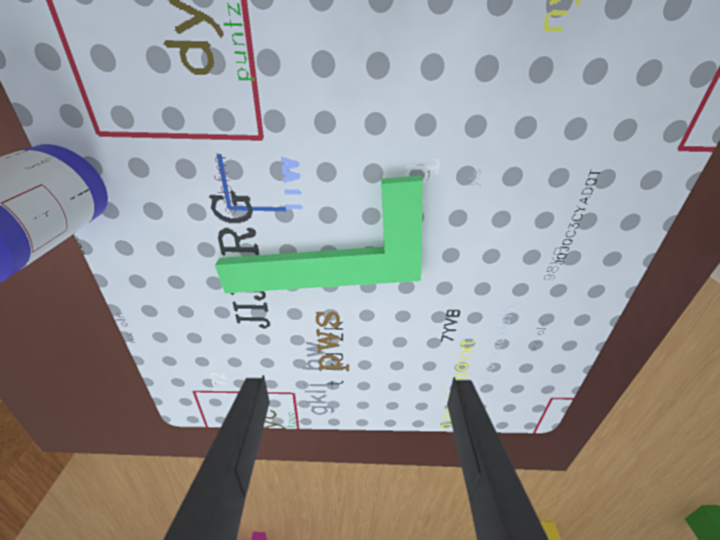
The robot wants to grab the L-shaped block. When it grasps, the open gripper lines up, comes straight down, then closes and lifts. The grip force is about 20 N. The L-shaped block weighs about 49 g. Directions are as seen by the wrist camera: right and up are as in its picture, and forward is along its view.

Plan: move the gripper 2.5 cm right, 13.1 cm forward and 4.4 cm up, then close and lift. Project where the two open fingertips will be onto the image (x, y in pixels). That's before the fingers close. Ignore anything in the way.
[345, 271] and [438, 272]

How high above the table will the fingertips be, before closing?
0.5 cm

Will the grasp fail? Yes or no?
Yes
